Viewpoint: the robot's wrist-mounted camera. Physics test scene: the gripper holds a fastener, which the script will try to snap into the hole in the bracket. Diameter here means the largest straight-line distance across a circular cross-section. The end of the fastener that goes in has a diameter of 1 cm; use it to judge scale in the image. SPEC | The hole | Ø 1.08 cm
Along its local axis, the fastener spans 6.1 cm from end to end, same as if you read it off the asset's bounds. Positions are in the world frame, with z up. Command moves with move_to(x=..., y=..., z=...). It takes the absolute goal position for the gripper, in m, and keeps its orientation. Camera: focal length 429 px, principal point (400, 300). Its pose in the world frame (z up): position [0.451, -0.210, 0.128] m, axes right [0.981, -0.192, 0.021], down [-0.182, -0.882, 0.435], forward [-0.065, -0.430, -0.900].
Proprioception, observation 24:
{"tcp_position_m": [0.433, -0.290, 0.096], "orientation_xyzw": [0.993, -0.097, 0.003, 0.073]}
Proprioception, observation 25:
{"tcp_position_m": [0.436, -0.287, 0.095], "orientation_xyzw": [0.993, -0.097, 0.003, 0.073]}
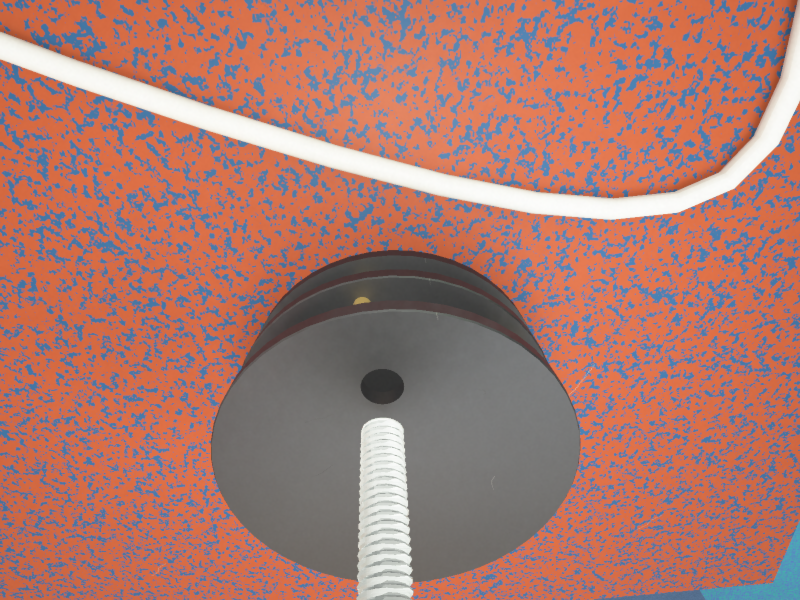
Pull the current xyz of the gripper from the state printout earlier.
[0.436, -0.287, 0.095]
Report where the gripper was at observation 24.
[0.433, -0.290, 0.096]
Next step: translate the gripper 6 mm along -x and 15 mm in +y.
move_to(x=0.430, y=-0.272, z=0.095)
